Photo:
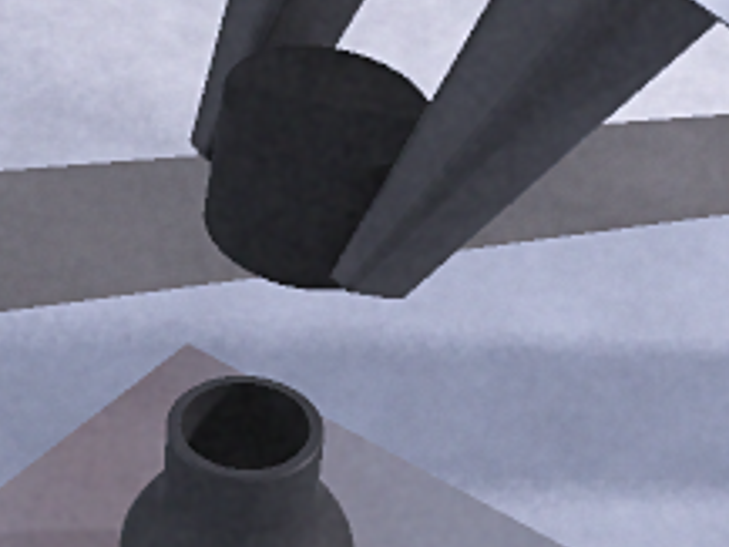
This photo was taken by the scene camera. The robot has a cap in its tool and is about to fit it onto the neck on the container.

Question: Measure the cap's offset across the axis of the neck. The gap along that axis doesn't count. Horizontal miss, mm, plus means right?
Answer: 7 mm
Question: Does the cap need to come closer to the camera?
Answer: Yes.
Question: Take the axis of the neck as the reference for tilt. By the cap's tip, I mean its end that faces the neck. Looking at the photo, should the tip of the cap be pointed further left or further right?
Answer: It should be pointed further right.
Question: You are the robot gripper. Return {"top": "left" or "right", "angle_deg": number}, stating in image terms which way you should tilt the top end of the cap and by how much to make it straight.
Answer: {"top": "left", "angle_deg": 5.0}
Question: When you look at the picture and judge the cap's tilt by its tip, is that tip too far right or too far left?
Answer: The tip is too far left.
